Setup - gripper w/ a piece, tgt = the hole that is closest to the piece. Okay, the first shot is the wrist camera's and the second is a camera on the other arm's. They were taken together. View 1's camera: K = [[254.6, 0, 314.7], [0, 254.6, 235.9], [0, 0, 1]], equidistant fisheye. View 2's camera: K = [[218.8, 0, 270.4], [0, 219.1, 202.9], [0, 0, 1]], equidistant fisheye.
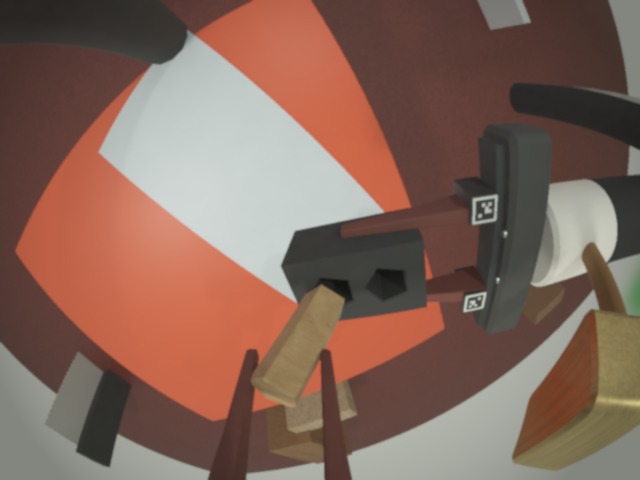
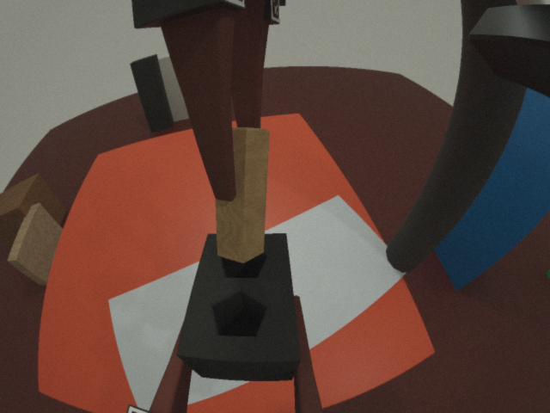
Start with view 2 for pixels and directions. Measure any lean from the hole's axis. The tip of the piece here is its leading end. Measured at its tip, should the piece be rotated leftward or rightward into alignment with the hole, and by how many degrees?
Rightward, 6°
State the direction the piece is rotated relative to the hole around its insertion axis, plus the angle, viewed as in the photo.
clockwise, 22°
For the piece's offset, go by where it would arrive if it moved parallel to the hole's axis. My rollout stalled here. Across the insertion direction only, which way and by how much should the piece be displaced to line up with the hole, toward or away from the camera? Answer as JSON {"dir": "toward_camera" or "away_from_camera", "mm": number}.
{"dir": "toward_camera", "mm": 4.2}
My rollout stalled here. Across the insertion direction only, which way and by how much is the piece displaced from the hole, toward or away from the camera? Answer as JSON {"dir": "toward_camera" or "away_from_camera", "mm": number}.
{"dir": "away_from_camera", "mm": 4.2}
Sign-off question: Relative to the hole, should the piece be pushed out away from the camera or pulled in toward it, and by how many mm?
In toward the camera, 4.2 mm
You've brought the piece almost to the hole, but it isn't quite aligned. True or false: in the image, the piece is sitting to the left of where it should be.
True
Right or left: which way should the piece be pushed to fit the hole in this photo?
It should be pushed to the right.
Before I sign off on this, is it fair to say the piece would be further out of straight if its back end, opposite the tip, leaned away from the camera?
Yes
